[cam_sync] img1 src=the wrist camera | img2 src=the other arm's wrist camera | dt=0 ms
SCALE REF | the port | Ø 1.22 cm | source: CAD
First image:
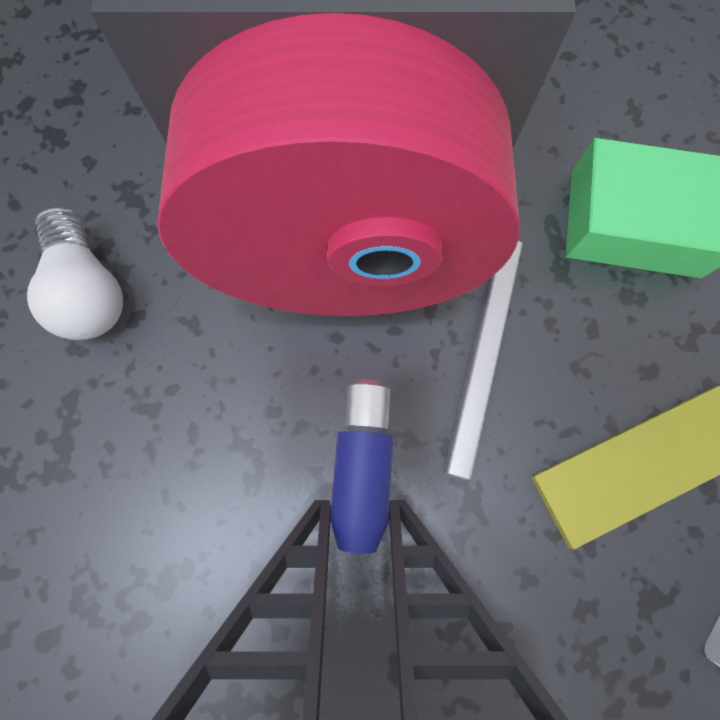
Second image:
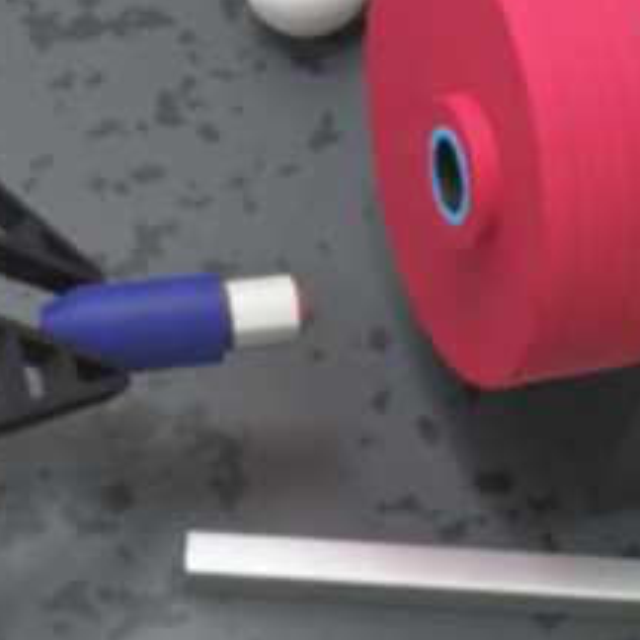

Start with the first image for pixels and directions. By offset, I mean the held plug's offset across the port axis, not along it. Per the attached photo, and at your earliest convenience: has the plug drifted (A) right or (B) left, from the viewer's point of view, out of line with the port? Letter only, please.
B
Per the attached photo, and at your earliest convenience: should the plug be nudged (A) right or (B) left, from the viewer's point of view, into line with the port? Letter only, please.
A
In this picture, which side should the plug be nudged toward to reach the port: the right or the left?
It should be nudged toward the right.
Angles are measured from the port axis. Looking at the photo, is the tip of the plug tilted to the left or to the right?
To the right.
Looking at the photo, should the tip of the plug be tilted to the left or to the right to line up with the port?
To the left.
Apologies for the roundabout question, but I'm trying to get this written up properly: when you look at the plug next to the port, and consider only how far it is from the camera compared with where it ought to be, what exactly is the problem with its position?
It's too far from the camera
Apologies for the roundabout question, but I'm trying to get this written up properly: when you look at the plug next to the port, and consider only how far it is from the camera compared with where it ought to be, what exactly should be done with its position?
Move it closer to the camera
